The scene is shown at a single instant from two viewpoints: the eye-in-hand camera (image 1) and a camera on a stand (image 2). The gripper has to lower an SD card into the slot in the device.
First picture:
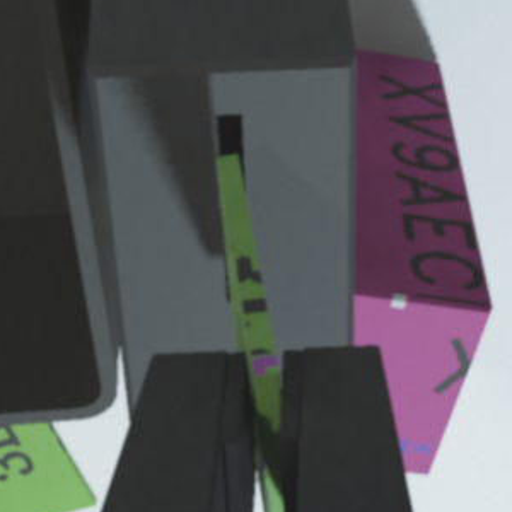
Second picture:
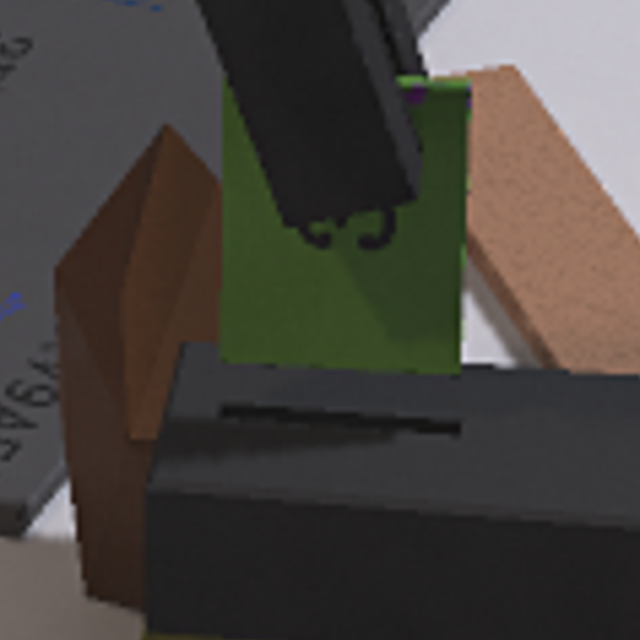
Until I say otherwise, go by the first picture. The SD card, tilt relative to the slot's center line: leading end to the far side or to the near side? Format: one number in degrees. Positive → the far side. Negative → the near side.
0.1

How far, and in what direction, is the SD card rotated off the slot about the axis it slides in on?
1.9 degrees counterclockwise

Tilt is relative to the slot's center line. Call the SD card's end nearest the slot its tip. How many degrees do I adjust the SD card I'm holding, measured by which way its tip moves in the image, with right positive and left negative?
4.6°

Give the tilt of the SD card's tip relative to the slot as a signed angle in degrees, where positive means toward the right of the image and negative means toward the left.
-4.6°
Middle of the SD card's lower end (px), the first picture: [236, 251]
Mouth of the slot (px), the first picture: [234, 212]
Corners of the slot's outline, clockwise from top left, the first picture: [216, 114], [242, 113], [250, 301], [226, 302]
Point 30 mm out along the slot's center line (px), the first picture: [243, 408]
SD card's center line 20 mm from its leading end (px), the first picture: [259, 382]
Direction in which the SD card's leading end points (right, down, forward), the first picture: [-0.14, -0.67, 0.73]
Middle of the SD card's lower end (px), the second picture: [340, 365]
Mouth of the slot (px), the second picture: [339, 419]
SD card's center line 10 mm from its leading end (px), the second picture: [342, 276]
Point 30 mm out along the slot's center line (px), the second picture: [344, 165]
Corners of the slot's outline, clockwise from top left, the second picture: [220, 402], [462, 421], [460, 436], [217, 417]
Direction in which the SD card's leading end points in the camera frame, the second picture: [0.00, 0.89, 0.45]
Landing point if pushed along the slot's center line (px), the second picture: [339, 419]
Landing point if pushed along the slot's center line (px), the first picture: [234, 212]

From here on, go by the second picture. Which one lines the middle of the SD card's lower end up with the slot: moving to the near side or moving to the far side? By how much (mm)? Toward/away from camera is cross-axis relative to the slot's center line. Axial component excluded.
0.0 mm

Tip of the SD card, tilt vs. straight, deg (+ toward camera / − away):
4.5°

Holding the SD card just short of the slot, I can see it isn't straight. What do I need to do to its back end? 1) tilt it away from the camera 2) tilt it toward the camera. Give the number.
2
